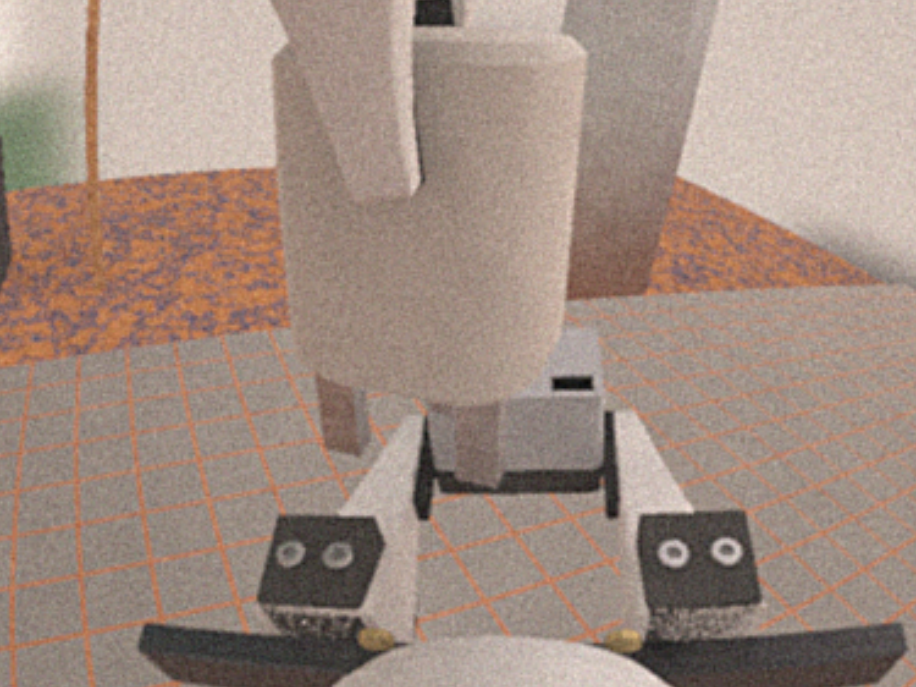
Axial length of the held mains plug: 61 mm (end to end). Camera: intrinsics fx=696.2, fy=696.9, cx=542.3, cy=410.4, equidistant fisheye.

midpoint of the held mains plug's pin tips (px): (433, 428)
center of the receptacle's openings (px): (516, 360)
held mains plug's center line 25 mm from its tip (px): (431, 287)
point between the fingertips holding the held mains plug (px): (425, 156)
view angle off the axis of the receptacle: 62.0 degrees
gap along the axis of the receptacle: 3.9 mm
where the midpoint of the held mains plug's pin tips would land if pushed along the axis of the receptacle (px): (436, 447)

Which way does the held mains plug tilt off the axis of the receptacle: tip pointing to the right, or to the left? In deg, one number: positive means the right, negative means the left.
-5.6

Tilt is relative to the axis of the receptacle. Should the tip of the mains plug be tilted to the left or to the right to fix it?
The tip should be tilted to the right.

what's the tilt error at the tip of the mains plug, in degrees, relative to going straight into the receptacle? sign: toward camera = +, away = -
-2.4°

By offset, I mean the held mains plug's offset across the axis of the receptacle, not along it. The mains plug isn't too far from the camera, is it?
No, it isn't.

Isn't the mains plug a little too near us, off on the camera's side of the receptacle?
Yes

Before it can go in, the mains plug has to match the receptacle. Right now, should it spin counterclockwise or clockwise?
counterclockwise

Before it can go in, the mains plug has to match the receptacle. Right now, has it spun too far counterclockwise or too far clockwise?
clockwise
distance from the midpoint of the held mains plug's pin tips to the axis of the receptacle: 32.1 mm
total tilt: 6.1 degrees
